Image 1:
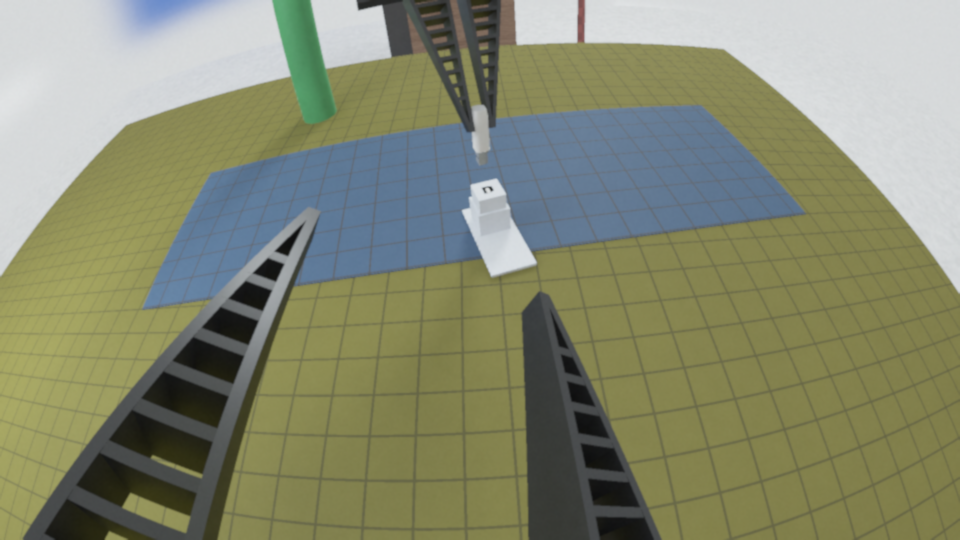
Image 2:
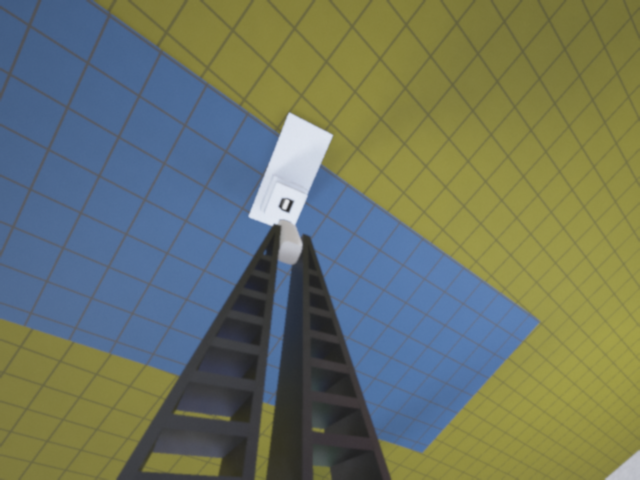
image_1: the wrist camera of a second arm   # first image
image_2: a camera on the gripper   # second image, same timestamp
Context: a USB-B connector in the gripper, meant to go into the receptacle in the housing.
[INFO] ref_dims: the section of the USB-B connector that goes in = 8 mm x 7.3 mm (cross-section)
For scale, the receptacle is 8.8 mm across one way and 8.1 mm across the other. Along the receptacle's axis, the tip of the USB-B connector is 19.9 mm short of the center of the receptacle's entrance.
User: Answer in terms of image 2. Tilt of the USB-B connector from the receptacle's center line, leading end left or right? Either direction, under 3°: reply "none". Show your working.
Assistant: Leading end at [283, 225]
30 mm back along its center line: [286, 241]
If it were straight, that would be at [287, 242]
The difference has a component of 1.1 px left
At about 2.02 px/mm, that's 1.1 / 2.02 = 0.5 mm
Its back end leans asin(0.5 / 30) = 1° that way, so its leading end points right
Answer: none

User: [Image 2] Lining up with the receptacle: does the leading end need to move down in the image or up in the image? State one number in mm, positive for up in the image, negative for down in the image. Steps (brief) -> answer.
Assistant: Leading end at [283, 225], receptacle at [285, 204]
Gap along the axis ≈ 19.9 mm
Pushed straight in, it lands at [280, 217]
Its miss has a component of 12.3 px down in the image
Scale that way ≈ 1.48 px/mm
Offset = 12.3 / 1.48 = 8.3 mm
Answer: +8.3
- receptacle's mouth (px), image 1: [488, 189]
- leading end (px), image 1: [482, 162]
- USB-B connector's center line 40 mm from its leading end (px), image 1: [479, 115]
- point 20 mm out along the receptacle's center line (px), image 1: [486, 168]
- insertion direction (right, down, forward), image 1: [0.08, 0.69, 0.72]
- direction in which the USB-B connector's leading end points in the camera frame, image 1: [0.06, 0.69, 0.72]
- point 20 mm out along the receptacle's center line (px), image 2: [288, 211]
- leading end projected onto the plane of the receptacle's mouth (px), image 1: [484, 183]
